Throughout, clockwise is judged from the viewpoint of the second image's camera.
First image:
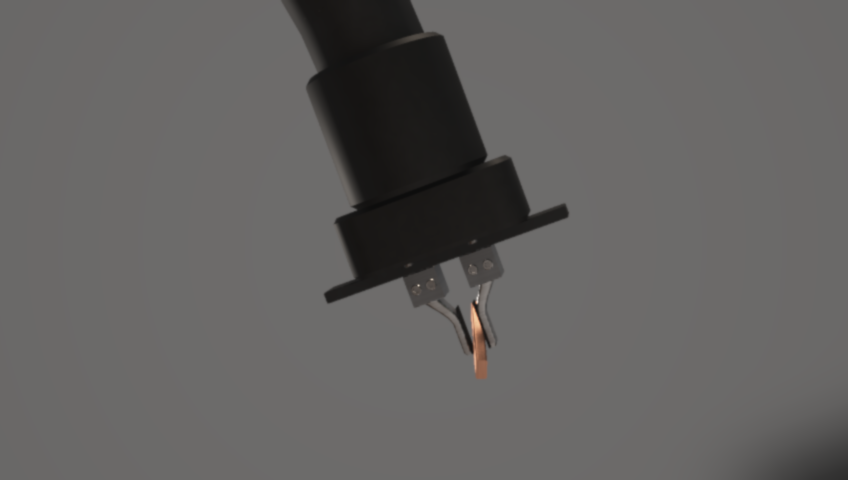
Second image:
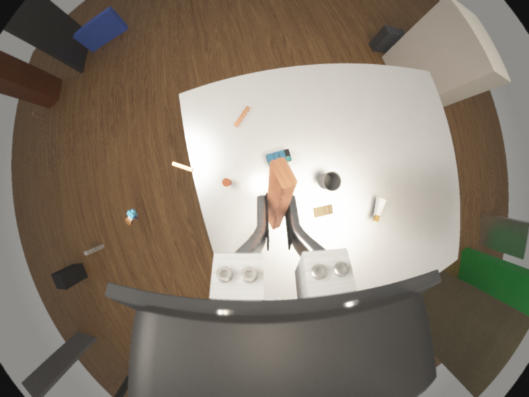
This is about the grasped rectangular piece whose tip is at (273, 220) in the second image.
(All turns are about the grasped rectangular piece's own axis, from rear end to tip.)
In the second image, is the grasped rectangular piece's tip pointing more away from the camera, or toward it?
Away
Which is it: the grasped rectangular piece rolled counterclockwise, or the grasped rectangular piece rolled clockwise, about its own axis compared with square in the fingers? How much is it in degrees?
Counterclockwise, 22.2°
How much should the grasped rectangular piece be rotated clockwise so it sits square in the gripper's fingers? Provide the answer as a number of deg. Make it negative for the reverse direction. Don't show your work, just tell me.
+22.2
